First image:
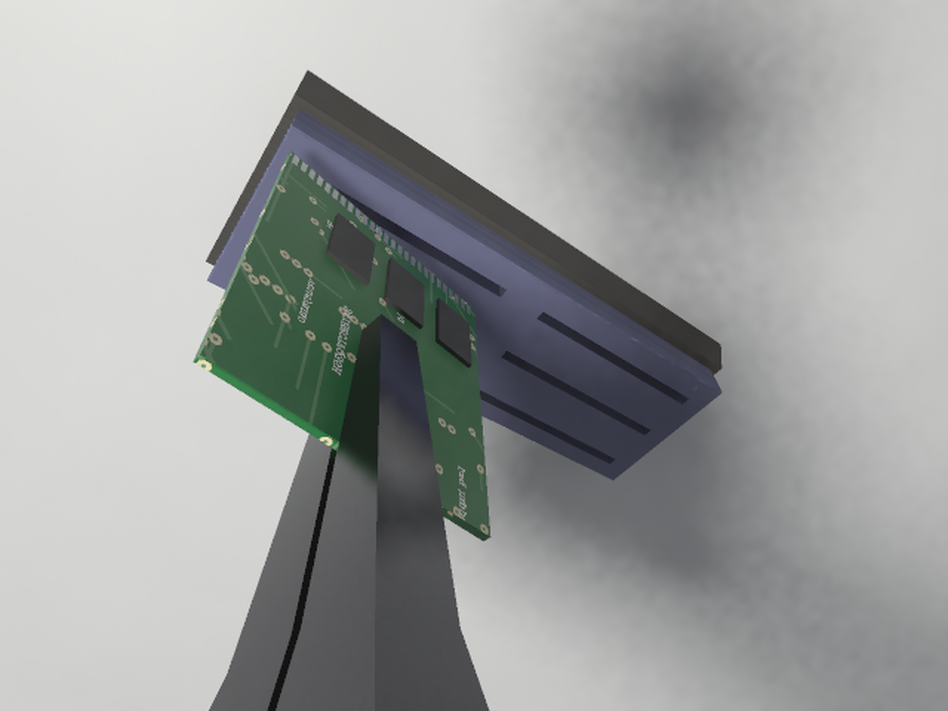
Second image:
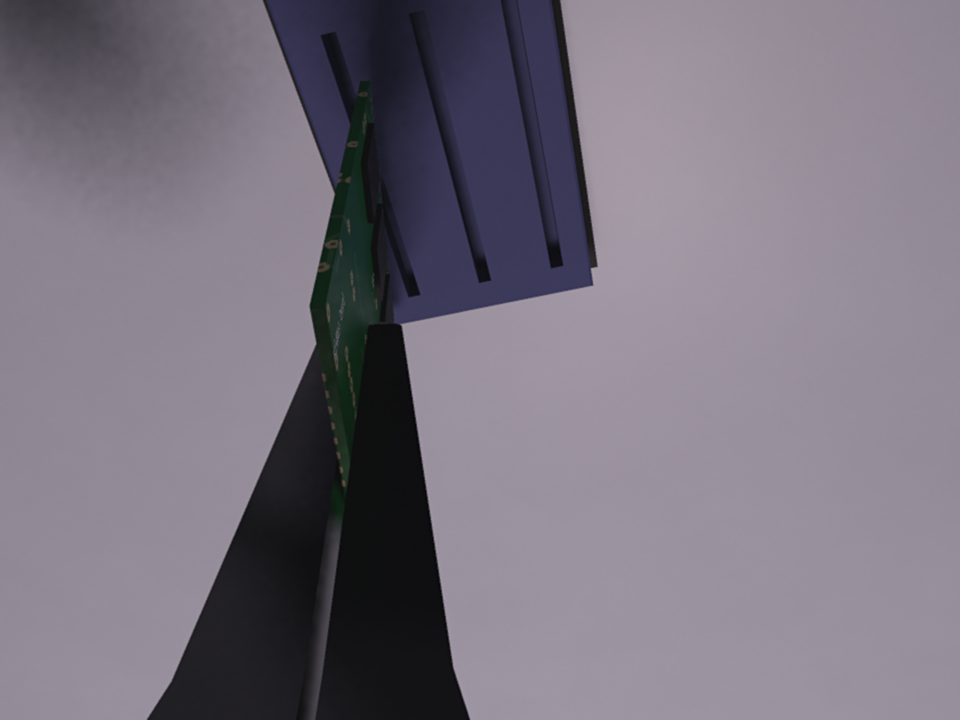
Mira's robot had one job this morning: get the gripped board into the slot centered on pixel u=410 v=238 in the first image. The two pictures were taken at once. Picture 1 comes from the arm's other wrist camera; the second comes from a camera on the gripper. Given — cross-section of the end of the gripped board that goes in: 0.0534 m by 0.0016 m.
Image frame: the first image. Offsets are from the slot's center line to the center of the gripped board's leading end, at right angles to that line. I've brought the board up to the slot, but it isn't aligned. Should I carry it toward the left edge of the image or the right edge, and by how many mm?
The right edge, 4.8 mm
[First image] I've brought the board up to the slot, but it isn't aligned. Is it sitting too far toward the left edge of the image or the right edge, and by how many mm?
The left edge, 4.8 mm
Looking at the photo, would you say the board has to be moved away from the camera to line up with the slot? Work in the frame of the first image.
Yes
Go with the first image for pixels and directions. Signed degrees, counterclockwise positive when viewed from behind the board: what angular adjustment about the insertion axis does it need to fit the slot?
+11.6
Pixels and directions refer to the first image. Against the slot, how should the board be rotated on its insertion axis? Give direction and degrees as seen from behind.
Anticlockwise 11.6°
